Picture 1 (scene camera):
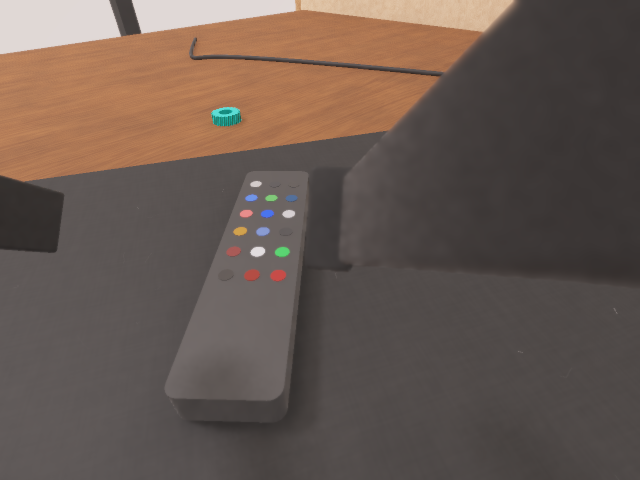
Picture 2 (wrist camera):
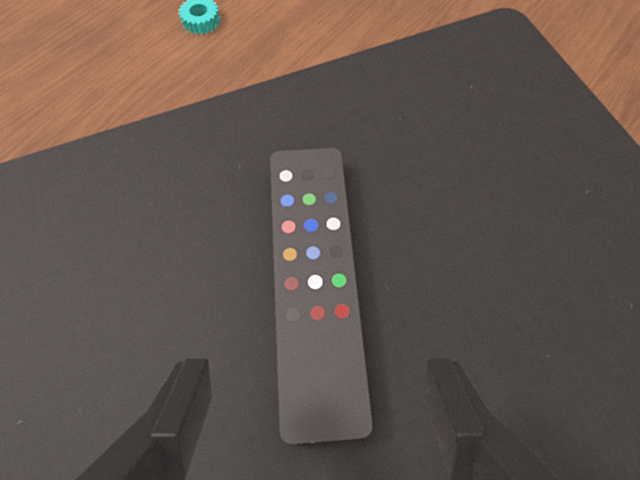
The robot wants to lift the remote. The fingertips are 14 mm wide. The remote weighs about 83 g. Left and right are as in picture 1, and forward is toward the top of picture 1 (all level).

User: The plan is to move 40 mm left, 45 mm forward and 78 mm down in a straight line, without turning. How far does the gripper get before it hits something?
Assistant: About 64 mm
